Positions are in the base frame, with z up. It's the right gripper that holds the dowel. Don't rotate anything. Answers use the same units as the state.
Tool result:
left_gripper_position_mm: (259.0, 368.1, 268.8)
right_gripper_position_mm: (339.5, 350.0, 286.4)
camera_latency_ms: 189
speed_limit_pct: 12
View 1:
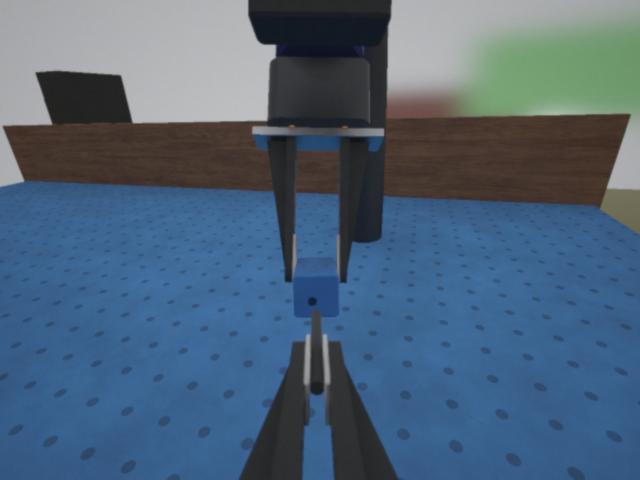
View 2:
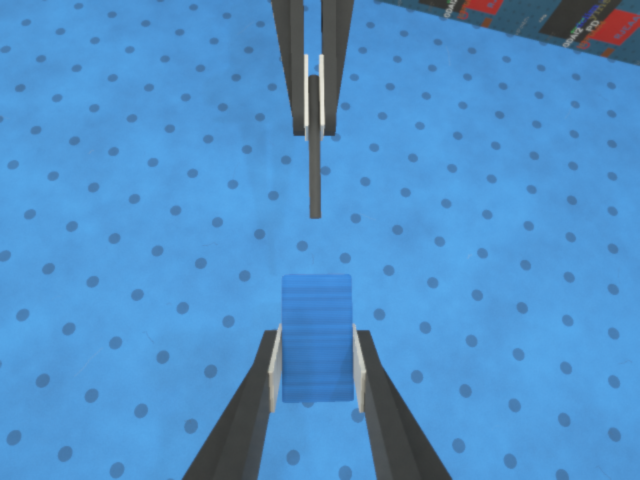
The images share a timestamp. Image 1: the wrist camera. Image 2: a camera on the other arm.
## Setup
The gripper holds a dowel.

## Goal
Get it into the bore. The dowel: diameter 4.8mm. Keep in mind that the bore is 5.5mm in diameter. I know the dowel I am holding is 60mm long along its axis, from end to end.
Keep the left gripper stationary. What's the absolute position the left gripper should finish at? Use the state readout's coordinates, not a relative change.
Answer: (259.0, 368.1, 268.8)
